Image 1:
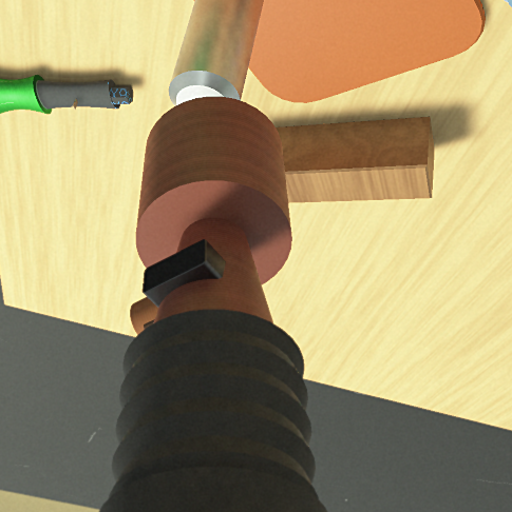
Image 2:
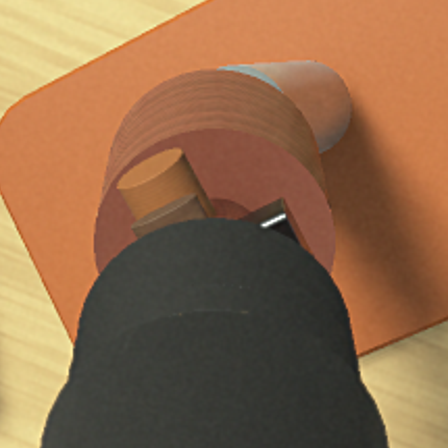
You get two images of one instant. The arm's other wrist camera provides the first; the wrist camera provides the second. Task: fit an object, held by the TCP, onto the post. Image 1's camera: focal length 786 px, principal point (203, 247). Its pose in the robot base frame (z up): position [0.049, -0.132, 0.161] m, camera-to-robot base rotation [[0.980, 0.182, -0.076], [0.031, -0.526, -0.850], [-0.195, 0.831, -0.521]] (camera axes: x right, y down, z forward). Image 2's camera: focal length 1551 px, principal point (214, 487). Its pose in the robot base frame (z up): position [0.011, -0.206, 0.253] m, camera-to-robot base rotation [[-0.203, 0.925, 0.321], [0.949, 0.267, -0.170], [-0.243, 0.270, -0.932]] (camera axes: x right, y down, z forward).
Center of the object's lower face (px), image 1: (213, 154)
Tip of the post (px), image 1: (202, 104)
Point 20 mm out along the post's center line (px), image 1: (181, 183)
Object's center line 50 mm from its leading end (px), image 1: (213, 361)
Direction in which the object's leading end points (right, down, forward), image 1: [0.01, -0.67, 0.74]
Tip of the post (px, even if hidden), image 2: (231, 124)
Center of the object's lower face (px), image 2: (214, 175)
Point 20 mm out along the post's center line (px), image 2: (191, 133)
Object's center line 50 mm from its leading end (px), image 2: (214, 341)
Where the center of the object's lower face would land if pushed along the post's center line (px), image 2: (240, 166)
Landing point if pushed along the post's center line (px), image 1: (227, 100)

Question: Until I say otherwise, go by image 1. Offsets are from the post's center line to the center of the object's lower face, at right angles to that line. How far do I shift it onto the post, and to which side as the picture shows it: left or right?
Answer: 4.6 mm to the left

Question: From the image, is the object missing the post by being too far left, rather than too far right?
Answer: No

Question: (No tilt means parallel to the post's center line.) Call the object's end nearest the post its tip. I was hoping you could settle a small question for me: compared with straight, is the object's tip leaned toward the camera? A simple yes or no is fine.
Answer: No

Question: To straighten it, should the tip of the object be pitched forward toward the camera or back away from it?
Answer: The tip should be pitched forward toward the camera.

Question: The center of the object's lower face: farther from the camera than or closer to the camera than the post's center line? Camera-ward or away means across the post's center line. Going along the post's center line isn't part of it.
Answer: Closer

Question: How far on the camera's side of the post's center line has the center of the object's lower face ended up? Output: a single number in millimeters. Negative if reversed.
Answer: 2.9

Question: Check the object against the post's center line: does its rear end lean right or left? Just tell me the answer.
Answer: Right

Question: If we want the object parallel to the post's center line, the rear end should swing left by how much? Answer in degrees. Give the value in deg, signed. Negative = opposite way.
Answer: 8

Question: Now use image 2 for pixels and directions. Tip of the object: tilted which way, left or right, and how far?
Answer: 14° to the left

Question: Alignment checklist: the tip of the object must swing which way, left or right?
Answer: right
